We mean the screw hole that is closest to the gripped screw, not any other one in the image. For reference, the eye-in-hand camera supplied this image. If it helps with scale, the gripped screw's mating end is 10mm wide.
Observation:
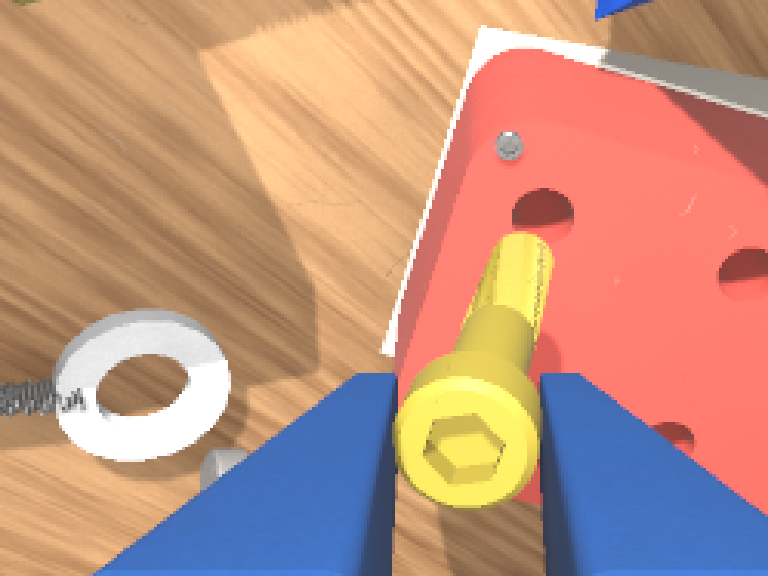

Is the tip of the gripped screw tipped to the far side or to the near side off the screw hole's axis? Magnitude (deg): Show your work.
Tip at [521, 261]
50 mm back along its center line: [483, 385]
If it were straight, that would be at [538, 444]
The difference has a component of 60.3 px to the near side
At about 7.02 px/mm, that's 60.3 / 7.02 = 8.6 mm
Its tail end leans asin(8.6 / 50) = 10° that way, so its tip points to the far side
Final answer: 10 degrees to the far side
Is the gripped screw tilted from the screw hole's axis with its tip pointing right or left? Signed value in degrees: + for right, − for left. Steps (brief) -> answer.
Tip at [521, 261]
50 mm back along its center line: [483, 385]
If it were straight, that would be at [538, 444]
The difference has a component of 47.1 px left
At about 8.43 px/mm, that's 47.1 / 8.43 = 5.6 mm
Its tail end leans asin(5.6 / 50) = 6° that way, so its tip points right
Final answer: 6
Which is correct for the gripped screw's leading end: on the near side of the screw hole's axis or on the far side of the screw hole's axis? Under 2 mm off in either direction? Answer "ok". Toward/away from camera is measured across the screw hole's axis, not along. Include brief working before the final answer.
Tip at [521, 261], screw hole at [542, 217]
Gap along the axis ≈ 21.8 mm
Pushed straight in, it lands at [516, 205]
Its miss has a component of 14.8 px to the near side
Scale that way ≈ 5.31 px/mm
Offset = 14.8 / 5.31 = 2.8 mm
Final answer: near side
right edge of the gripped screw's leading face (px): [552, 258]
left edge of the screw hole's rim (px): [511, 221]
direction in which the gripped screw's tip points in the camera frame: [0.13, -0.37, 0.92]
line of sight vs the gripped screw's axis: 18 degrees
